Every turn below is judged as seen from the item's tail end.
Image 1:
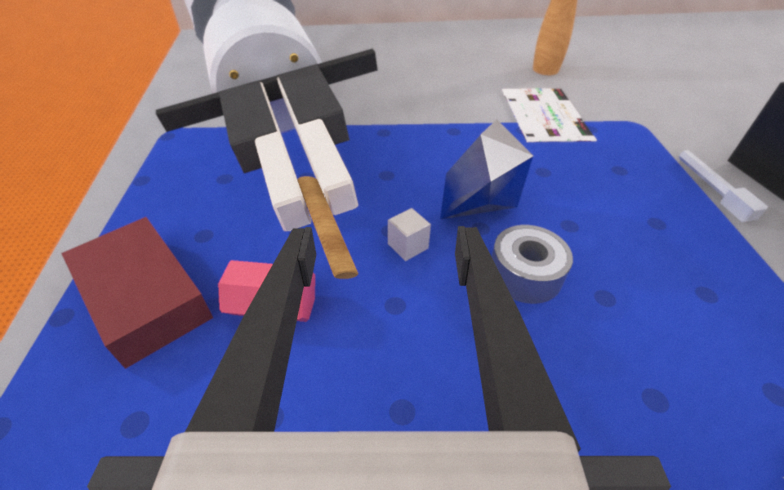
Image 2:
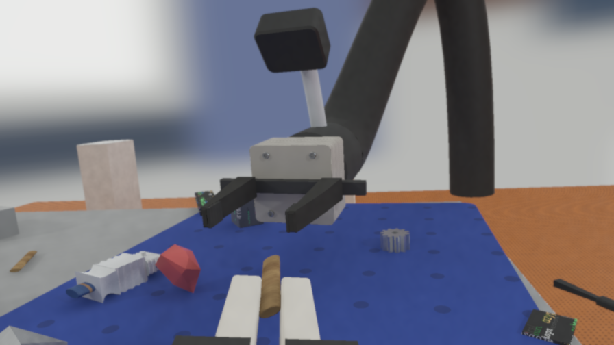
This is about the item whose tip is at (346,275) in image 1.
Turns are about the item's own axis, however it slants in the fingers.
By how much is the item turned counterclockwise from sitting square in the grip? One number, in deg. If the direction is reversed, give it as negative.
27
